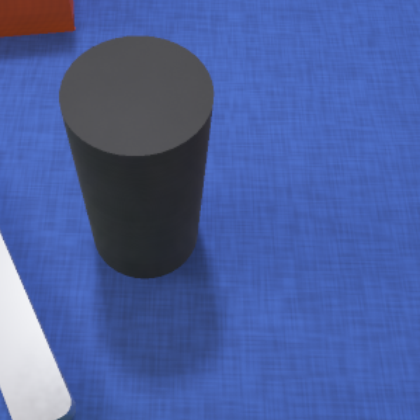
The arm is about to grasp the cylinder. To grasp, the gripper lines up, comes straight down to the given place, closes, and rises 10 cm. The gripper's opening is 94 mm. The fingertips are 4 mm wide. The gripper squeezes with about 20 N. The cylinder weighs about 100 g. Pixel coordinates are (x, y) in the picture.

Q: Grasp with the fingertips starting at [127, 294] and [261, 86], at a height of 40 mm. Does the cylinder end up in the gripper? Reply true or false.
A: false
